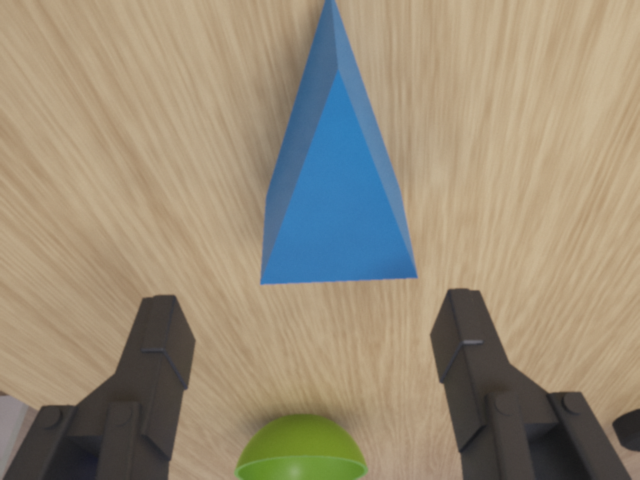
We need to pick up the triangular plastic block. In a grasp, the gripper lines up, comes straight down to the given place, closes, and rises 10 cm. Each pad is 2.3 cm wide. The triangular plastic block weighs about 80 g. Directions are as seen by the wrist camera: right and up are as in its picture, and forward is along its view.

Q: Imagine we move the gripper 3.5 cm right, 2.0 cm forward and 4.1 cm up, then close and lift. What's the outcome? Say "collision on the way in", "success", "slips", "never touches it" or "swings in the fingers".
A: collision on the way in

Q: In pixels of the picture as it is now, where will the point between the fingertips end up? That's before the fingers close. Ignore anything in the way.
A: (420, 179)

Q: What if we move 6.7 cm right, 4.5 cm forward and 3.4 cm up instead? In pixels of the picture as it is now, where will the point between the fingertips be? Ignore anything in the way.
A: (489, 207)
